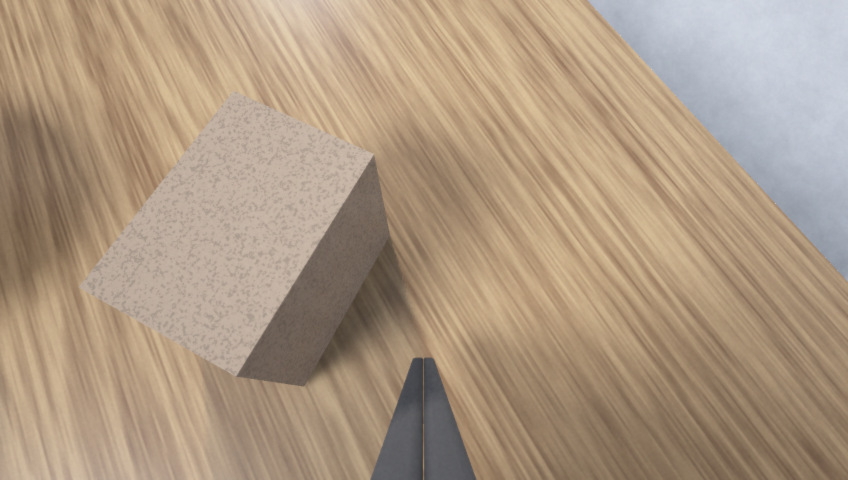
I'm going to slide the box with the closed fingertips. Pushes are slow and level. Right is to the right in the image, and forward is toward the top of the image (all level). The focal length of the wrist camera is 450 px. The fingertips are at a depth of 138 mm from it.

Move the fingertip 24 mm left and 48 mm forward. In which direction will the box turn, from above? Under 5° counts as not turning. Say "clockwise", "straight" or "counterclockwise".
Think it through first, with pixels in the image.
The push goes from (423, 365) to (354, 219).
In the image, it goes mostly up.
The center of mass is at (272, 254). Projected to the push's height, it's at (282, 264).
The push's line passes right of the center of mass.
Pushing up, right of the center of mass, turns it counterclockwise.
Answer: counterclockwise

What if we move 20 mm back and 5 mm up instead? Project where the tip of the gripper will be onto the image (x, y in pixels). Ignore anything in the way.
(423, 439)
